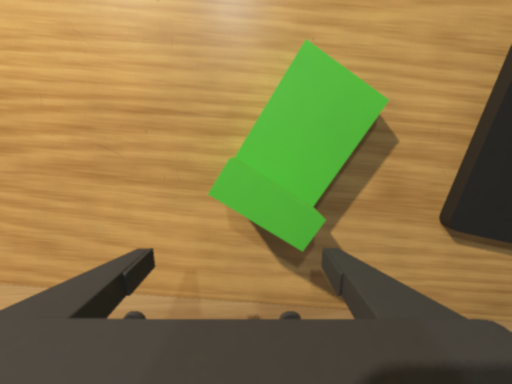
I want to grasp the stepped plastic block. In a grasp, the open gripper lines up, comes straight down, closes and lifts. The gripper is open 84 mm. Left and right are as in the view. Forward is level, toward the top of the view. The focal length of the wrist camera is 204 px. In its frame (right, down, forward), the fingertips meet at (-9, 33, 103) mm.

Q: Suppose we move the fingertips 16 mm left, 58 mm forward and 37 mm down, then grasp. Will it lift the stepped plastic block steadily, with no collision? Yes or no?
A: No

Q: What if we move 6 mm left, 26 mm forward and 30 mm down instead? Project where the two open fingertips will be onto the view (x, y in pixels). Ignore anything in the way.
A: (164, 193) and (299, 193)
